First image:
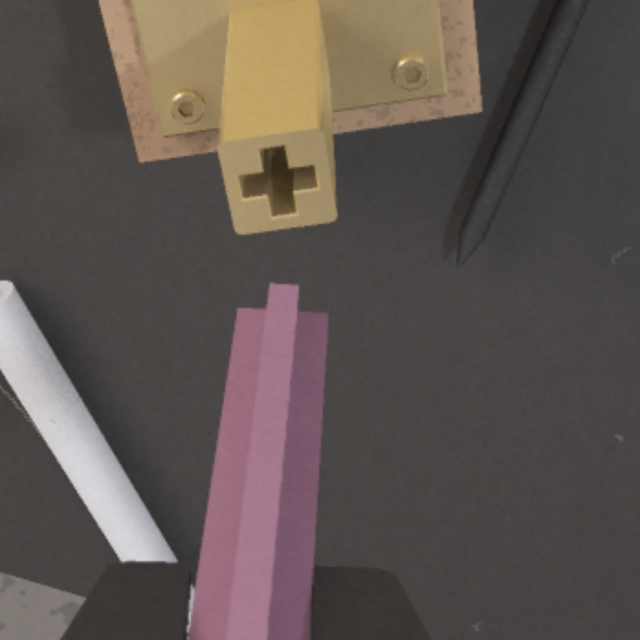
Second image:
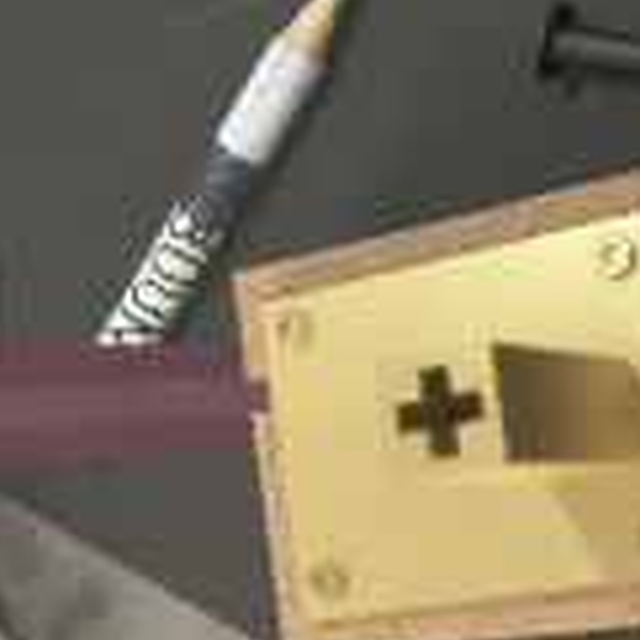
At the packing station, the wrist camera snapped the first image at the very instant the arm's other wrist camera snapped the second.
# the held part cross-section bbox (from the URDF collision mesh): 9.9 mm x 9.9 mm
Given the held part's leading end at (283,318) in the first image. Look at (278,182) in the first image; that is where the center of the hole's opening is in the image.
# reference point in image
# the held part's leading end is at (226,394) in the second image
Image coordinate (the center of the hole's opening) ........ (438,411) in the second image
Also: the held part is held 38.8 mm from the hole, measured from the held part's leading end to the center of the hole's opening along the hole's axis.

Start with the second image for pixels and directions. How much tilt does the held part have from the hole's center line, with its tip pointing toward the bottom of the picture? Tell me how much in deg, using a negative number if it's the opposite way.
-3.1
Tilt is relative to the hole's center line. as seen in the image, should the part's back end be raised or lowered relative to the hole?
it should be raised.
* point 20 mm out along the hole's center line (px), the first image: (277,261)
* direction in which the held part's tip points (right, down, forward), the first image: [0.07, -0.61, 0.79]
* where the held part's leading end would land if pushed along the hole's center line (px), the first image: (284,155)
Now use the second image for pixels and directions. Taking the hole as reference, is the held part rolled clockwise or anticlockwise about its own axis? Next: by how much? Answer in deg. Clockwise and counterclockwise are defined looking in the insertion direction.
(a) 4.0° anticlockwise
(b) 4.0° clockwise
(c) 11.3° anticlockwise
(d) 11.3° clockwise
d
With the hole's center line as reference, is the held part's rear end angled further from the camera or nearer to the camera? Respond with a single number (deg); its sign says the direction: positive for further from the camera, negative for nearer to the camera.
-0.7
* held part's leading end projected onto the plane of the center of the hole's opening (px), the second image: (404,404)
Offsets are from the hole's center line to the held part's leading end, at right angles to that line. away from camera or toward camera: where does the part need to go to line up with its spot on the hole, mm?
toward camera, 4.1 mm
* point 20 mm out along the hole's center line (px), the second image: (355,407)
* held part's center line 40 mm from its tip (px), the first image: (255,575)
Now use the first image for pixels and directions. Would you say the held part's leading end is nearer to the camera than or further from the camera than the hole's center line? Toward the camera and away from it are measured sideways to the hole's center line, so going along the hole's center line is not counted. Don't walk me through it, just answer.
nearer
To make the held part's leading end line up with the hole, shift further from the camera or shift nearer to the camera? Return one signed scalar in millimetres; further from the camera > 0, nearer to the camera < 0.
+4.1
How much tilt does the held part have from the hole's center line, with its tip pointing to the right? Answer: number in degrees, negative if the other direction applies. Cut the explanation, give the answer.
+3.2
